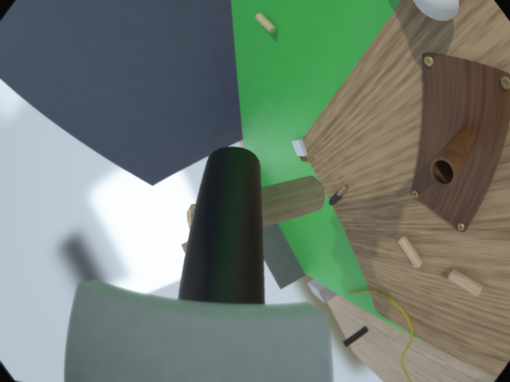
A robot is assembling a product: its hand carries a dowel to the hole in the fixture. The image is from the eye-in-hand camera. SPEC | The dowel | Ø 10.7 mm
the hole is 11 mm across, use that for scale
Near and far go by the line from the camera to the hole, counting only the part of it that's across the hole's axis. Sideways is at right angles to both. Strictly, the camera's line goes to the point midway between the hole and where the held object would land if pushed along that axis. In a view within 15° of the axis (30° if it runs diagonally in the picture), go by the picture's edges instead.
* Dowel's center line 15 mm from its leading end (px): (272, 204)
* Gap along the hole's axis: 55.7 mm
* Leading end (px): (317, 191)

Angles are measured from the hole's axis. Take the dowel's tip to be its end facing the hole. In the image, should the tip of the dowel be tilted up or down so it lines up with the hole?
up
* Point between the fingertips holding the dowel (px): (237, 197)
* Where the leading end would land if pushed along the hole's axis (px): (409, 134)

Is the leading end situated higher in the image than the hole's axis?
Yes

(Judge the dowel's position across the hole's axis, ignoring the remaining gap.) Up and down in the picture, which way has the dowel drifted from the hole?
Up

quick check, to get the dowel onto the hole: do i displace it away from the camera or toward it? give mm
toward the camera, 2.5 mm

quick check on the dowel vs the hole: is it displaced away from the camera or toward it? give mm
away from the camera, 2.5 mm
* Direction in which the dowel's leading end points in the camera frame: [0.95, -0.23, 0.20]

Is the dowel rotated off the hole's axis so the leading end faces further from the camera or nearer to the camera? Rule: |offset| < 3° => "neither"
Further

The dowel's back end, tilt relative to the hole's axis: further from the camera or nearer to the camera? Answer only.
Nearer
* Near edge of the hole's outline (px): (450, 166)
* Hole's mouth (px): (442, 172)
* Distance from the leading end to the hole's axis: 22.5 mm
